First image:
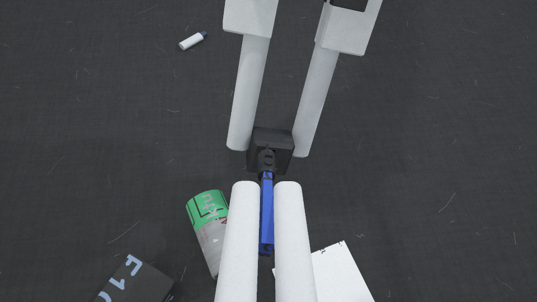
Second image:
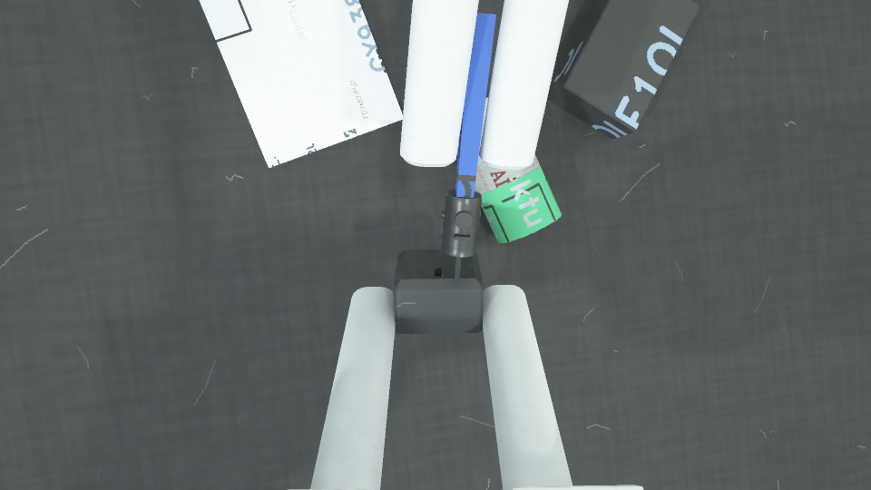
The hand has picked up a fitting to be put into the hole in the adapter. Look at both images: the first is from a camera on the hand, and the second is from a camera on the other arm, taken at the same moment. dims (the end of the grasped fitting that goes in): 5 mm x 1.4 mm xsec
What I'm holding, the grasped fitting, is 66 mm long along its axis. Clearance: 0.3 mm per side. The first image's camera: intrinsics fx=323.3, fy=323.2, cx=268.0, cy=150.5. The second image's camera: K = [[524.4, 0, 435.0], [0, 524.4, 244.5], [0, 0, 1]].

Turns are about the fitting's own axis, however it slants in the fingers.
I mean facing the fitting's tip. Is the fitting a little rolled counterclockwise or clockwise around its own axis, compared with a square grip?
Counterclockwise

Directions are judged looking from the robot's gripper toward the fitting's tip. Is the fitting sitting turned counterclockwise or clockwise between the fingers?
Clockwise

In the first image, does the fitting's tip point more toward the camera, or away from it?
Away
